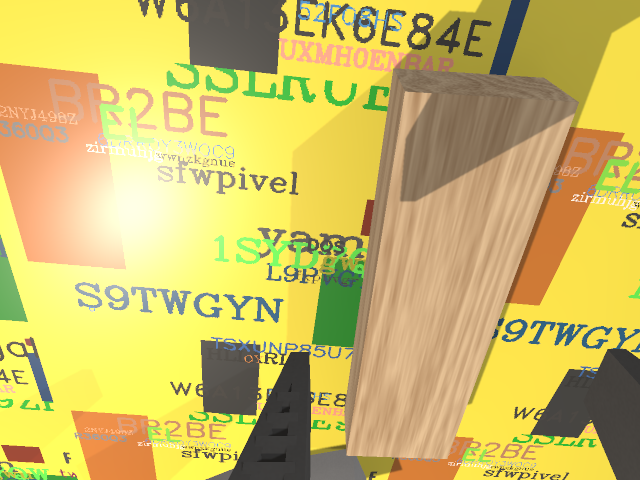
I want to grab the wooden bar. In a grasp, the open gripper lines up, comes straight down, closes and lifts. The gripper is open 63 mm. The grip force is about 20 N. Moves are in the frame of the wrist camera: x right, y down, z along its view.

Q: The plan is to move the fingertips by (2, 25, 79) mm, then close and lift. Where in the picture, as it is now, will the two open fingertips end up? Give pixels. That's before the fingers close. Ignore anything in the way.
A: (319, 382) and (481, 380)

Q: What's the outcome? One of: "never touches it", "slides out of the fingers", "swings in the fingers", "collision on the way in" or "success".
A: success

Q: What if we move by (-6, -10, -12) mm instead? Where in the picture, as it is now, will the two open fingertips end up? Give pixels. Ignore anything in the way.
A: (279, 344) and (600, 341)

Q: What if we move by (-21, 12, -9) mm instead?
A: (208, 451) and (518, 449)
